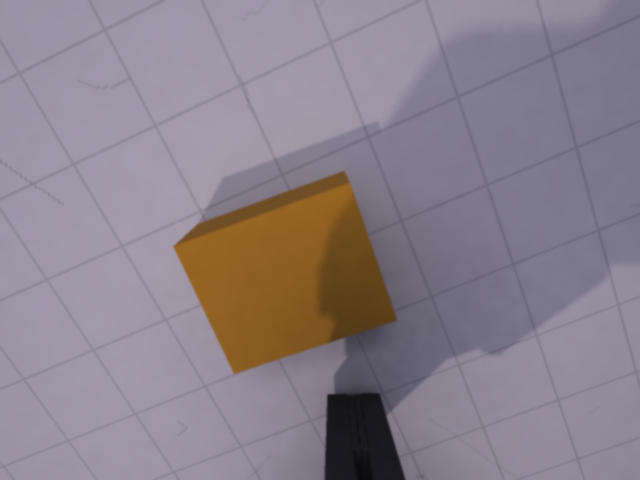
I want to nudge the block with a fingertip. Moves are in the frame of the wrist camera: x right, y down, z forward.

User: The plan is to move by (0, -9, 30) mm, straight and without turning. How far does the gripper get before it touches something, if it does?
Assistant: About 7 mm

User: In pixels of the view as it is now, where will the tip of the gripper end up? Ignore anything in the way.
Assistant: (347, 366)

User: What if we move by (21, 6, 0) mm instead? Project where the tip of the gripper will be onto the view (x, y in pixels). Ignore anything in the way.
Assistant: (416, 436)
